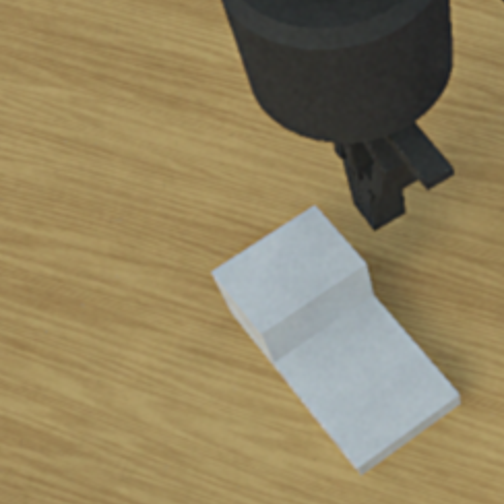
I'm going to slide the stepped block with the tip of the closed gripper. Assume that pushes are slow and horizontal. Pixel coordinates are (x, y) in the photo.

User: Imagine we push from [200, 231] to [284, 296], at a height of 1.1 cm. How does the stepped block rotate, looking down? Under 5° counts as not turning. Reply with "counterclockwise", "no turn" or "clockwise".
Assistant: no turn
